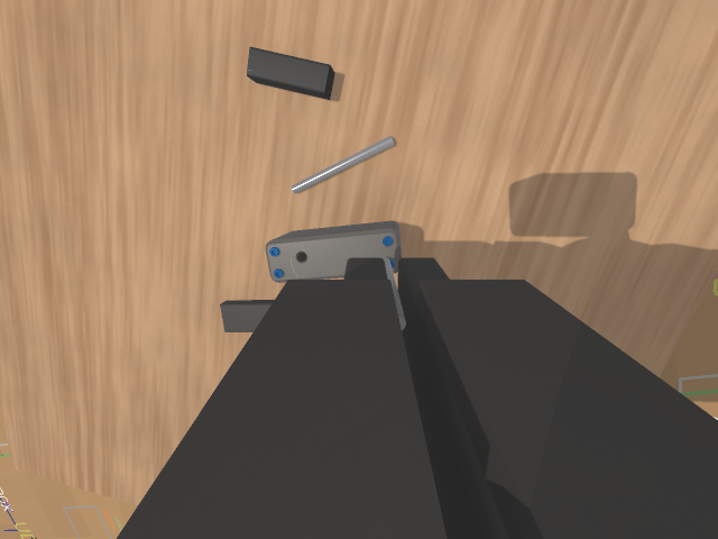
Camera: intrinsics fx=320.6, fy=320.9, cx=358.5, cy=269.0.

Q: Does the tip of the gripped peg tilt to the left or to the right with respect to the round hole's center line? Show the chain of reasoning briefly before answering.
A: Tip at [385, 262]
20 mm back along its center line: [388, 277]
If it were straight, that would be at [382, 274]
The difference has a component of 5.3 px to the right
At about 2.55 px/mm, that's 5.3 / 2.55 = 2.1 mm
Its tail end leans asin(2.1 / 20) = 6° that way, so its tip points to the left
=> left

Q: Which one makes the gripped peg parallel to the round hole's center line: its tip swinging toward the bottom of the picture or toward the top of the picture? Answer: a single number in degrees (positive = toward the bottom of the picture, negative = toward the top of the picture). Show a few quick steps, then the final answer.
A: Tip at [385, 262]
20 mm back along its center line: [388, 277]
If it were straight, that would be at [382, 274]
The difference has a component of 2.9 px toward the bottom of the picture
At about 2.44 px/mm, that's 2.9 / 2.44 = 1.2 mm
Its tail end leans asin(1.2 / 20) = 3° that way, so its tip points toward the top of the picture
=> +3

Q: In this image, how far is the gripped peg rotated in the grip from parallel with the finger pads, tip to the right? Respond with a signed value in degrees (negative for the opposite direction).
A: 0
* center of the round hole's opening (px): [301, 257]
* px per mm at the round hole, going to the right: 2.0
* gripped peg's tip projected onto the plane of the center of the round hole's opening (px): [385, 261]
